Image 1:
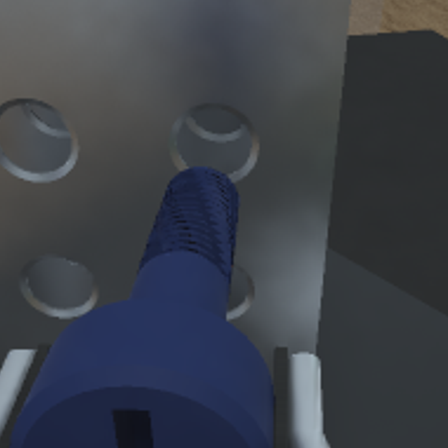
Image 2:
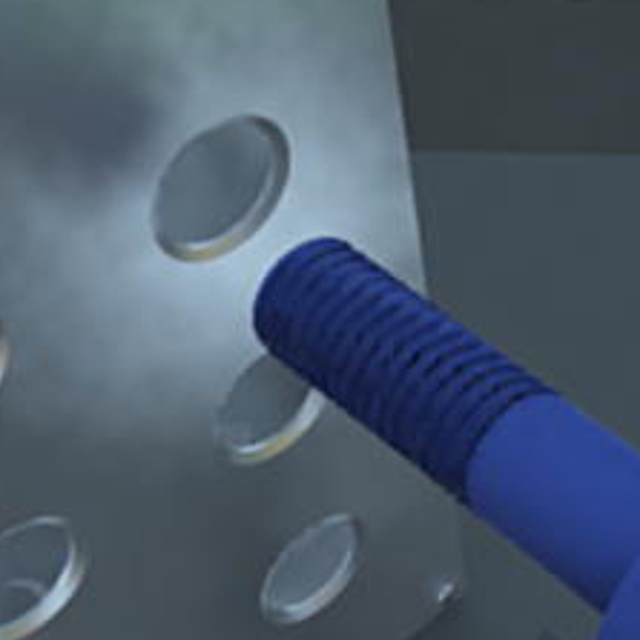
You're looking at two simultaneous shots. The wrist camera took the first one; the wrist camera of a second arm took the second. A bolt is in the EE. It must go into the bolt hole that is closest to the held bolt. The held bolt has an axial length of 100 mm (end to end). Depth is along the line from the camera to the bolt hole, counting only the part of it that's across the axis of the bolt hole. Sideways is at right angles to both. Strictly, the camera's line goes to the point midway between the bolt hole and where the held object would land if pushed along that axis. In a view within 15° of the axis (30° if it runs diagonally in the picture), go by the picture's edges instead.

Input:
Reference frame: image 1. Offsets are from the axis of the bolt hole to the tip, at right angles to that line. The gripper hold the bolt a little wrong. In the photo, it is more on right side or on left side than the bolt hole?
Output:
Left side

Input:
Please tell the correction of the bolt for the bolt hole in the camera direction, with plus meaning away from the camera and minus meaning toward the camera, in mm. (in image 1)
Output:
-6.3 mm

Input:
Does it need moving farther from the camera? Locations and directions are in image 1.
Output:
No.

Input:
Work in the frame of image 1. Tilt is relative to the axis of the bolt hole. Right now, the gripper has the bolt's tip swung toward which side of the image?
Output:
Right

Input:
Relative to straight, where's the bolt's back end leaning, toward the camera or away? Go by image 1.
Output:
It's leaning toward the camera.
